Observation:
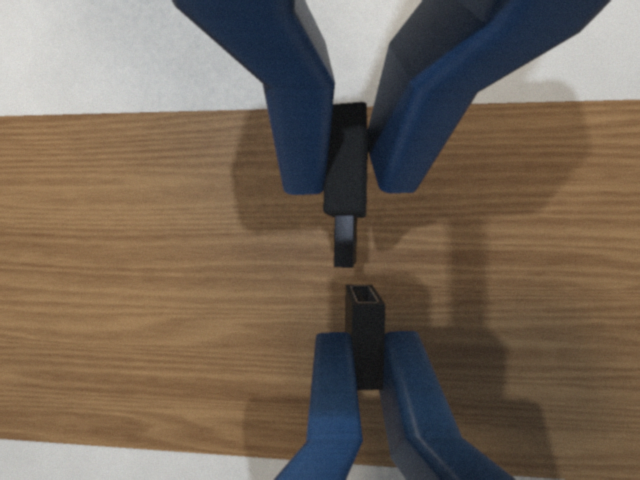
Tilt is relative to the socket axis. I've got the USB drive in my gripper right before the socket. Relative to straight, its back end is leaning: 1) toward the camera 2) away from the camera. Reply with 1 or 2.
2
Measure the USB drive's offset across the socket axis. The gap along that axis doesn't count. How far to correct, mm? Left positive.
-4.7 mm
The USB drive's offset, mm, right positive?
-4.7 mm
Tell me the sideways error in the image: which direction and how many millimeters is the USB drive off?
Left, 4.7 mm
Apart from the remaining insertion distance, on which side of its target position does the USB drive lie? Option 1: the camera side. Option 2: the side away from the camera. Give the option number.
1
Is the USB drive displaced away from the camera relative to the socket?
No
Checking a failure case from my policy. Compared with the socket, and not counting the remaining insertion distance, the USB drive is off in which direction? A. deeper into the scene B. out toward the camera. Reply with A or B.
B
